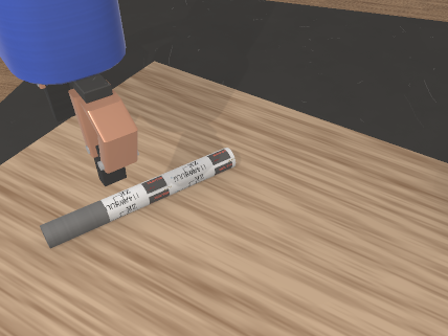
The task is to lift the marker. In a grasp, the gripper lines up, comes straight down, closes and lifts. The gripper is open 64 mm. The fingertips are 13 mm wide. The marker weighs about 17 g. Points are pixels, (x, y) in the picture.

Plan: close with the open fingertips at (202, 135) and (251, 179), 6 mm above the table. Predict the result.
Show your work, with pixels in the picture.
Way in: clear.
The fingers overlap it by 10 mm from their tips.
Width at the pads: 15 mm
Once gripped, the pads press on it head-on.
Weight: about 17 g
Center of mass: (145, 193), 68 mm horizontally from the middle of where it's gripped
The pads can hold that.
Answer: It's held firmly, and lifts cleanly.
